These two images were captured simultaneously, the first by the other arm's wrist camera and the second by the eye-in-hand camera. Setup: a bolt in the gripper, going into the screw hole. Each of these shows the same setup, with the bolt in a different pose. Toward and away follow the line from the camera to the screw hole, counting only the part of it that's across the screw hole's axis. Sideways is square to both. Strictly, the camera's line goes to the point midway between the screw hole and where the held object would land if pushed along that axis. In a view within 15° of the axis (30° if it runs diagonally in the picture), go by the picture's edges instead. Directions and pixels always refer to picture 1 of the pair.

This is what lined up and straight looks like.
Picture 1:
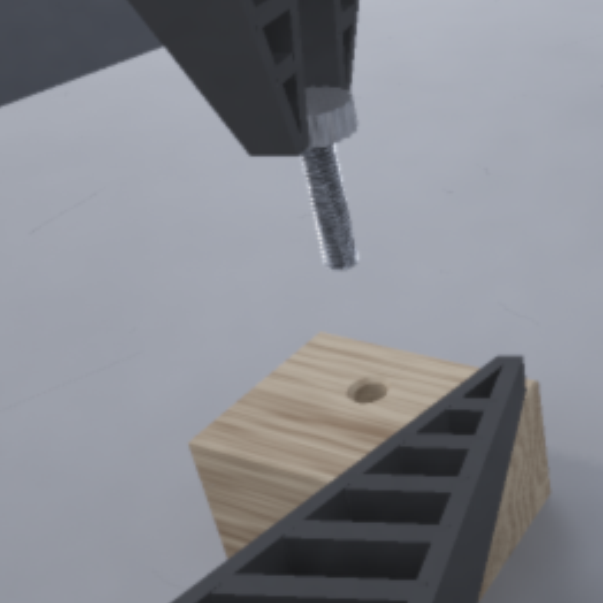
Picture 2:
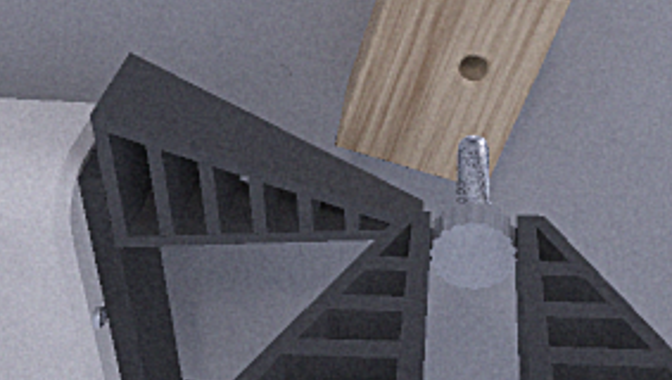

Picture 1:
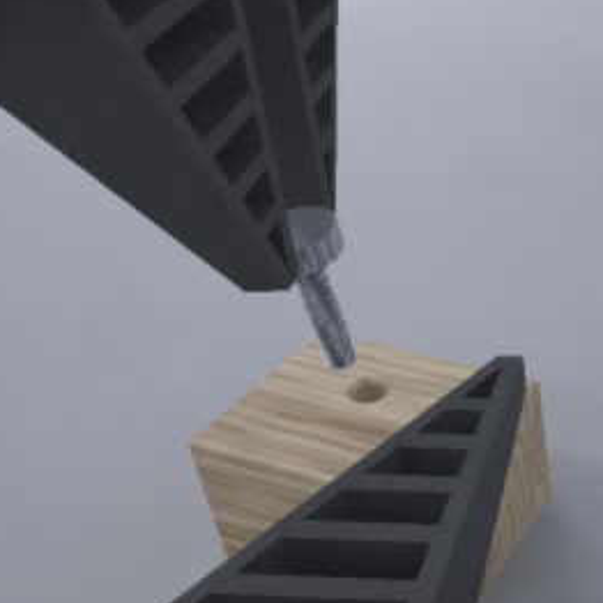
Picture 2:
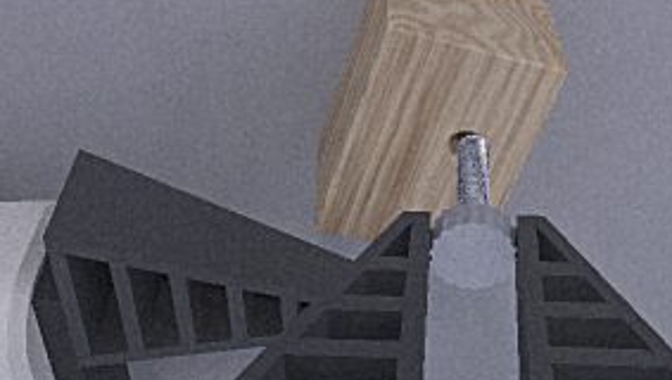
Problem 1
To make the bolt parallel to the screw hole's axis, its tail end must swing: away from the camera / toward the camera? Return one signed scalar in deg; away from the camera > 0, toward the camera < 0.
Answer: +4
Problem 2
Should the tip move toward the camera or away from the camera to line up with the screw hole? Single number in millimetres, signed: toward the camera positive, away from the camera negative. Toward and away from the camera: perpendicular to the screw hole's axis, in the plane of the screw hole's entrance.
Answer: +2.9

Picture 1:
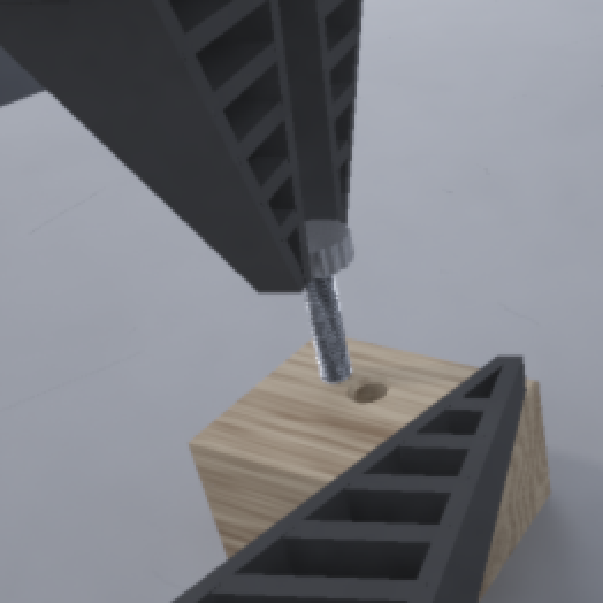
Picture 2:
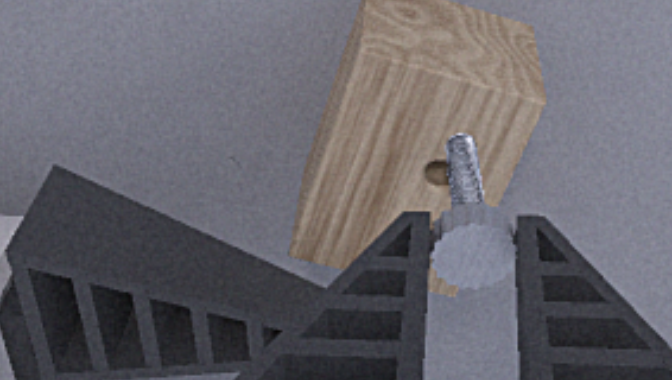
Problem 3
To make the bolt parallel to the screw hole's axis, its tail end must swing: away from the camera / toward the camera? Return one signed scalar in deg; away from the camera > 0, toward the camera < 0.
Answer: -2
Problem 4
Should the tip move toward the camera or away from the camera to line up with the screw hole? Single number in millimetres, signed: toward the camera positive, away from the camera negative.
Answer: +6.8

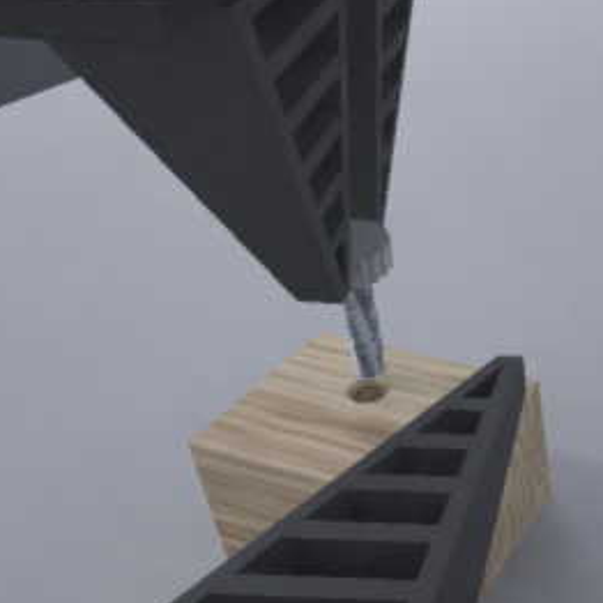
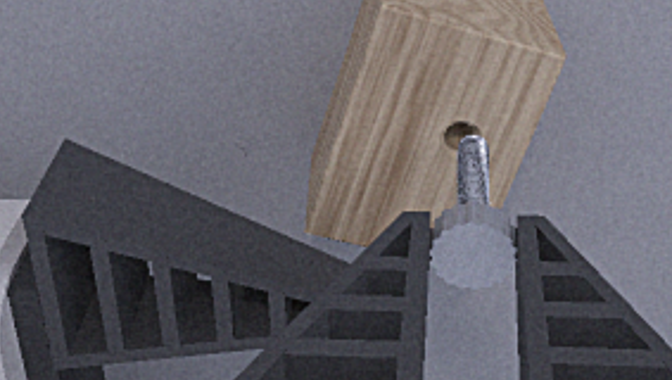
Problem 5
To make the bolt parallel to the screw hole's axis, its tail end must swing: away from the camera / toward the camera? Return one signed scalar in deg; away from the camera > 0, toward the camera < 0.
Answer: +7
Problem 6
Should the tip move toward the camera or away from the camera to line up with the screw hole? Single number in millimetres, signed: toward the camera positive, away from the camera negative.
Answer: +2.0
